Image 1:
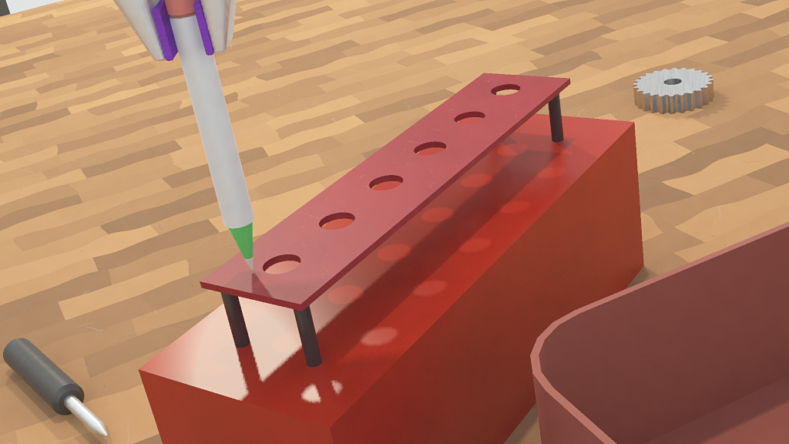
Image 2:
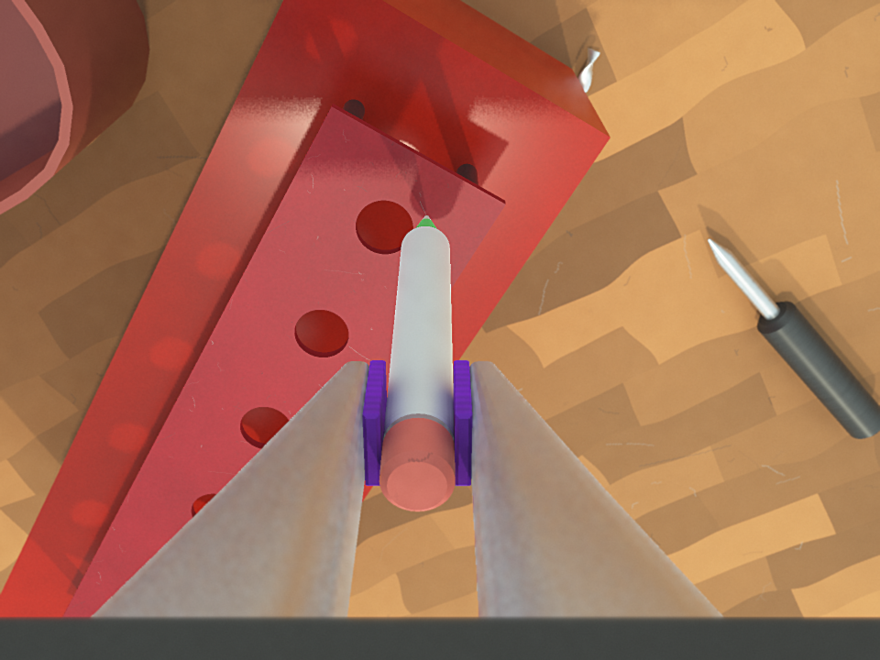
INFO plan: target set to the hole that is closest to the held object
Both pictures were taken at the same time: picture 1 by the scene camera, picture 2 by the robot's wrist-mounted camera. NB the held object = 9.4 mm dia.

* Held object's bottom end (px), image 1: (251, 268)
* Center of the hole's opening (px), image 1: (281, 263)
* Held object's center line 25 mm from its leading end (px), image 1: (233, 197)
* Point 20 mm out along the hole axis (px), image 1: (267, 207)
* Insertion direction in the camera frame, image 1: [0.16, 0.88, 0.45]
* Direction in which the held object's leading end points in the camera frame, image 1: [0.16, 0.88, 0.45]
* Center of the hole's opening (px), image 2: (384, 227)
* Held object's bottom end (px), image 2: (426, 217)
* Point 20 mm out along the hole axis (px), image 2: (379, 266)
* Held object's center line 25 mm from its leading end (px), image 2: (424, 266)
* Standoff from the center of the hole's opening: 1 mm
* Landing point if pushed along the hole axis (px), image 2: (426, 215)
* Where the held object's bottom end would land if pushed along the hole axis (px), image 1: (252, 271)

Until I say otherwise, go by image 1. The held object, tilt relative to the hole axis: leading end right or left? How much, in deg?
0°

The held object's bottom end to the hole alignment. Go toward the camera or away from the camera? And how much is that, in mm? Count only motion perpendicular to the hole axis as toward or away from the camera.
0 mm

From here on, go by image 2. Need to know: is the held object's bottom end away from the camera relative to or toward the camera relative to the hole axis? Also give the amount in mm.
4 mm toward

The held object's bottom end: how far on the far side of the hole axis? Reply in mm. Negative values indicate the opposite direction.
-4

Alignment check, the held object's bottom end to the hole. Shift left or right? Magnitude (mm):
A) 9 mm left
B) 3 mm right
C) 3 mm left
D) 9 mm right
A

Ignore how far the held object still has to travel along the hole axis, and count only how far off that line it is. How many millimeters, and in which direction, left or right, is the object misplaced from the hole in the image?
9 mm, right
